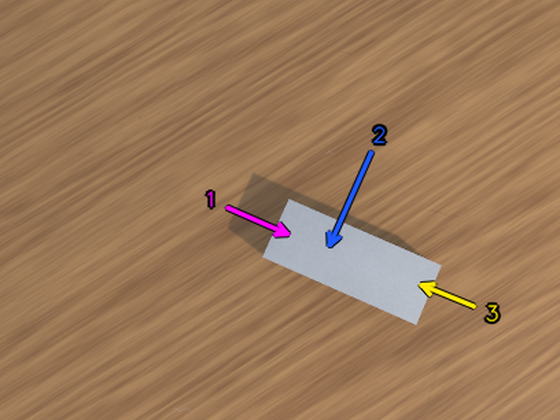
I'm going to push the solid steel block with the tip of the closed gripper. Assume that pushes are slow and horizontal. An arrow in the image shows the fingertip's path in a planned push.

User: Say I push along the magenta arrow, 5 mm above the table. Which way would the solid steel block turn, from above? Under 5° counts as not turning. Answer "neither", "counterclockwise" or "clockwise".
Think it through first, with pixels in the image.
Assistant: The push goes from (227, 207) to (287, 234).
In the image, it goes mostly right.
The center of mass is at (352, 262).
The push's line passes through the center of mass.
Pushing right, through the center of mass, slides it with almost no turn.
Answer: neither
